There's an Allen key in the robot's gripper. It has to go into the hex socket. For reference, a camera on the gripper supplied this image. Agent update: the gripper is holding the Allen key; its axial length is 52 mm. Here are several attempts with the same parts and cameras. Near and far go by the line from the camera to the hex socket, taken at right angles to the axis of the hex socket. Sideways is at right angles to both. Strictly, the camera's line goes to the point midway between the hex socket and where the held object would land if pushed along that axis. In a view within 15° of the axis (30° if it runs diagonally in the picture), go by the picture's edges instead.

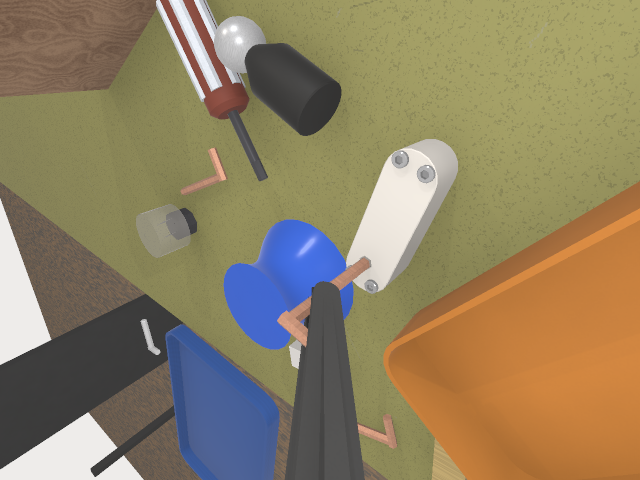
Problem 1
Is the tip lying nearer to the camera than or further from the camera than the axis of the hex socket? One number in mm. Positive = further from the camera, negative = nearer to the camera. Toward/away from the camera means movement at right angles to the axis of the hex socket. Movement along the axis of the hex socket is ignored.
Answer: 0

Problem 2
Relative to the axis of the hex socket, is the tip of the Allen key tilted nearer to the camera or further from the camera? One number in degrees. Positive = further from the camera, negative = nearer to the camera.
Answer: 0

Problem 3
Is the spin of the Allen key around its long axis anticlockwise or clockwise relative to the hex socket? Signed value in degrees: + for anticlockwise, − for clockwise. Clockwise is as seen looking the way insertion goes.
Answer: 0

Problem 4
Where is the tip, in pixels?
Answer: [365, 262]

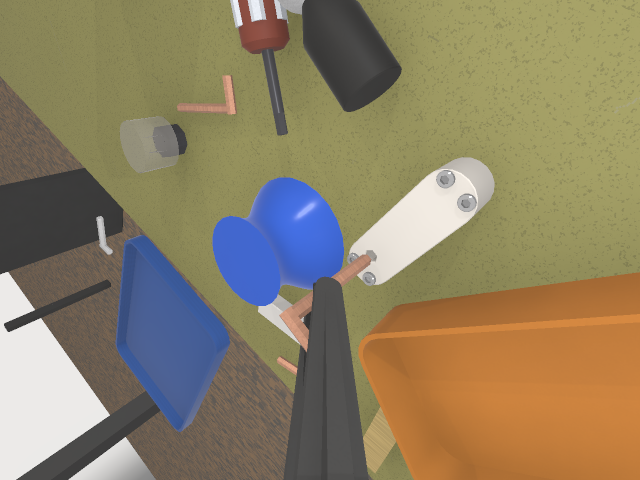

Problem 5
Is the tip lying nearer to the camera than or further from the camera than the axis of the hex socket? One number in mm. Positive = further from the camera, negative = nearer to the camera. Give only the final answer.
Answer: 0

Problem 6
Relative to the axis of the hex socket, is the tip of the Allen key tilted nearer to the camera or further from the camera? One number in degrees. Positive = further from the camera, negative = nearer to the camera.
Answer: 0

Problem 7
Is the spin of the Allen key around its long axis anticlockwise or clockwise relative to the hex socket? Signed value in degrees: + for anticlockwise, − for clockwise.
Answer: 0

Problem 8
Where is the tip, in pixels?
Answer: [366, 259]

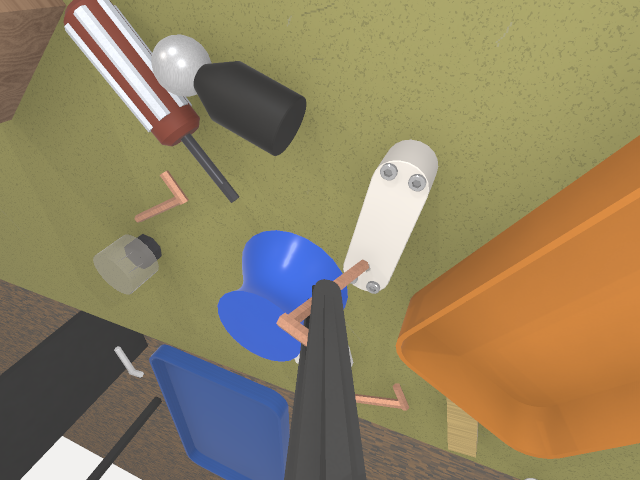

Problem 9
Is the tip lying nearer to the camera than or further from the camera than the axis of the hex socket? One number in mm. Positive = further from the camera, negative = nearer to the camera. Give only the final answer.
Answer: -4

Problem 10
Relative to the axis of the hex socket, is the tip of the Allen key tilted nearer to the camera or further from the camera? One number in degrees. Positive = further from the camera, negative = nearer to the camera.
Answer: 4

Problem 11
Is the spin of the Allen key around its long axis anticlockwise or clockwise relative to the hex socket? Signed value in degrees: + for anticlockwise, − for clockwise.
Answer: 6

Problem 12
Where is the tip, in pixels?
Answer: [364, 264]

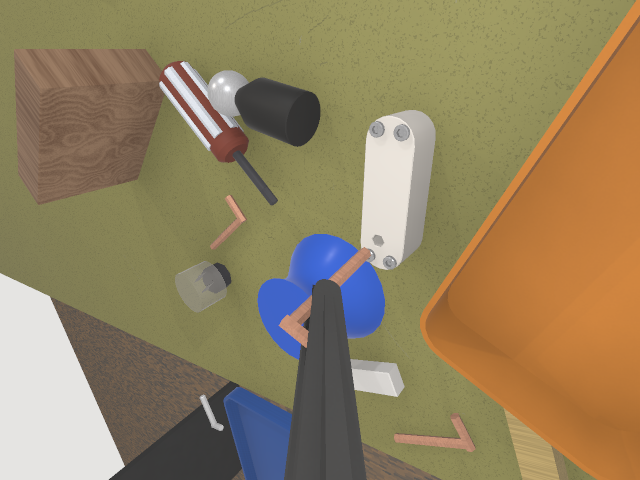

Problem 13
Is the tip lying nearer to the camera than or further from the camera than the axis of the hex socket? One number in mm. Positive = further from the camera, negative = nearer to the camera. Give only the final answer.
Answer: -1

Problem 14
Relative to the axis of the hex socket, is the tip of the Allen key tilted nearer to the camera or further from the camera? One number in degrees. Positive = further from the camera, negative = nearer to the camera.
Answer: -6

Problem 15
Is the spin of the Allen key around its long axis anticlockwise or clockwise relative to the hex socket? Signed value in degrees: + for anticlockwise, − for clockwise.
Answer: -19

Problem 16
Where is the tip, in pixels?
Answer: [366, 252]

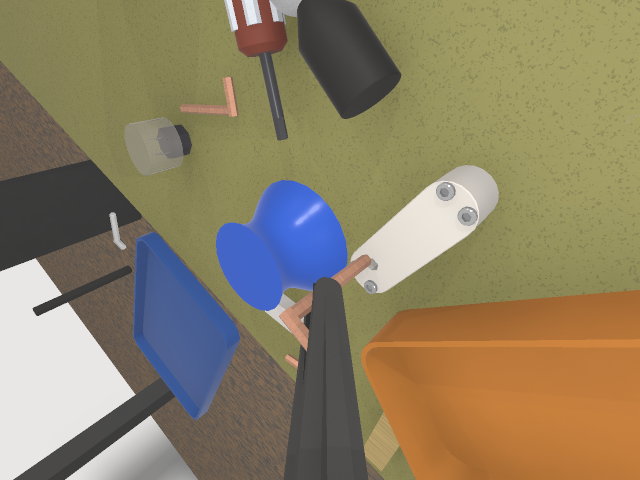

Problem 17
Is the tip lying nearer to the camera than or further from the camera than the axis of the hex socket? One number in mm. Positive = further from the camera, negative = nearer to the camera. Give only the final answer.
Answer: 0

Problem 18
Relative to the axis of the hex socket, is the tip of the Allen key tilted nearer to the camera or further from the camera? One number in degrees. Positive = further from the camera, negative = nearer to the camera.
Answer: 3

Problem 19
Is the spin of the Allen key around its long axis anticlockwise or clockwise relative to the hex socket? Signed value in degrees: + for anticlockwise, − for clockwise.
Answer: 3

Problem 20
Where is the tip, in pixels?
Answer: [366, 259]

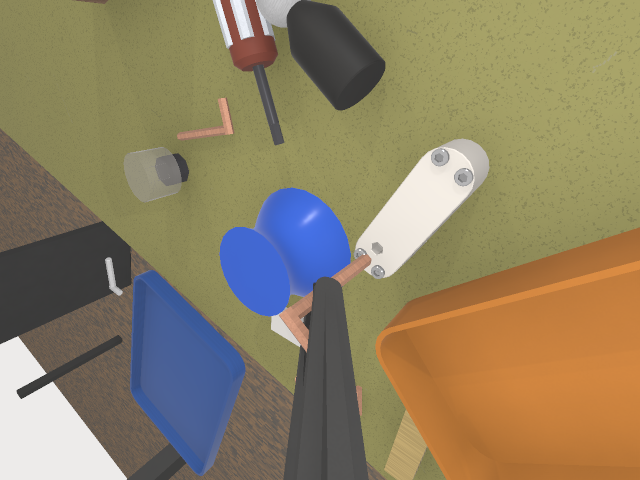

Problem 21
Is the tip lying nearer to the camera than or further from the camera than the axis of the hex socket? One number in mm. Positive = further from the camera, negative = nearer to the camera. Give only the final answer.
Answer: 3

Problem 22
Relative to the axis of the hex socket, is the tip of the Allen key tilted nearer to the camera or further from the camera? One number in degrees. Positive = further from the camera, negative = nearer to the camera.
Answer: -2

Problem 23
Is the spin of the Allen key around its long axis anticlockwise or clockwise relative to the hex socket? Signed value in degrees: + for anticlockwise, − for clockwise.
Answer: -7

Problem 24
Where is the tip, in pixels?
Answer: [366, 259]

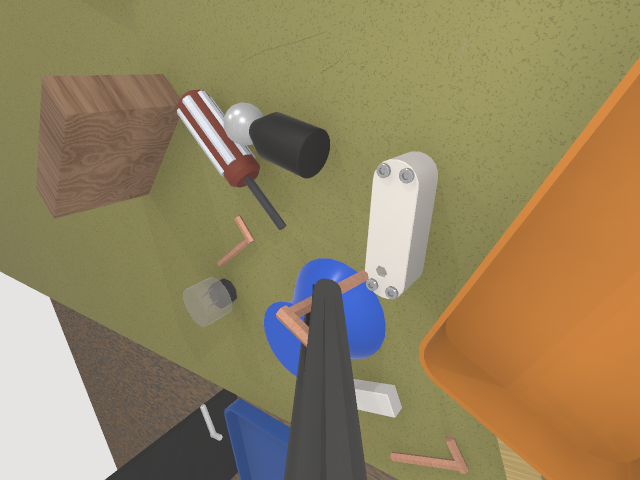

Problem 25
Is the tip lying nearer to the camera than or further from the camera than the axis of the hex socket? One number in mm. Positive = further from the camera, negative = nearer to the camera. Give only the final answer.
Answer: -5

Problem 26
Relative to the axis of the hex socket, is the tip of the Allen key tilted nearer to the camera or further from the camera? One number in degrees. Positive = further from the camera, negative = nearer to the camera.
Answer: 5

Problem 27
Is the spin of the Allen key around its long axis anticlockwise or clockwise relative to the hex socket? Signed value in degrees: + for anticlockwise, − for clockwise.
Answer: -18

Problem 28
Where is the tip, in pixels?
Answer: [364, 275]

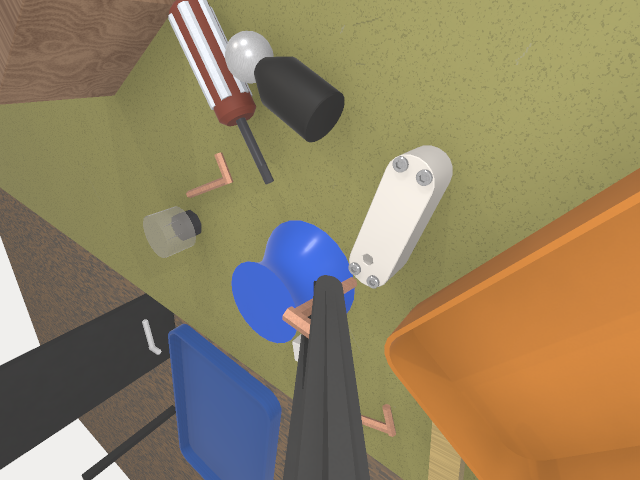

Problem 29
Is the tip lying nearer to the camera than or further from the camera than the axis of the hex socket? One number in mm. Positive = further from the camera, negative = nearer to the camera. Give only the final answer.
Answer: 5

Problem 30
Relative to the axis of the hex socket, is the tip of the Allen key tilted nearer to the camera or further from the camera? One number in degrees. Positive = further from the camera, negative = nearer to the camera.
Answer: 16

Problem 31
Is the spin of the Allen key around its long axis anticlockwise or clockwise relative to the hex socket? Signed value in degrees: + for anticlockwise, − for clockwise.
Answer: 4

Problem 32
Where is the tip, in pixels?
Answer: [352, 282]
